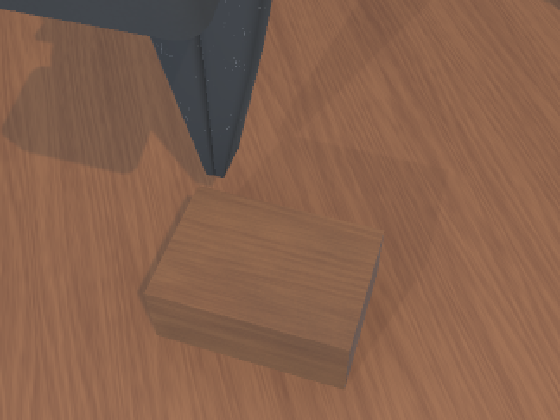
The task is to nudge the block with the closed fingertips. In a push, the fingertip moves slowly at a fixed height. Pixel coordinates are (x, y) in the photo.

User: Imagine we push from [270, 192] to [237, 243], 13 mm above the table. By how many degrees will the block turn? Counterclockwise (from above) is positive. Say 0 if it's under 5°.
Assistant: 18

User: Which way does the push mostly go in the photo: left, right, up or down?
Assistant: down
